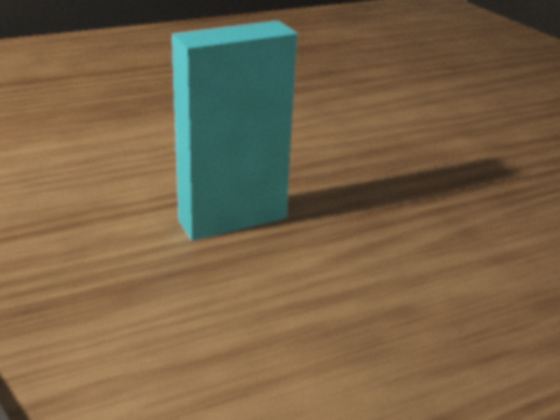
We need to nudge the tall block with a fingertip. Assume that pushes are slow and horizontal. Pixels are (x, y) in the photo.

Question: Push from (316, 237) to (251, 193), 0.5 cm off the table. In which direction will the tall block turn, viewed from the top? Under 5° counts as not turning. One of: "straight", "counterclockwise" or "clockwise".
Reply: counterclockwise
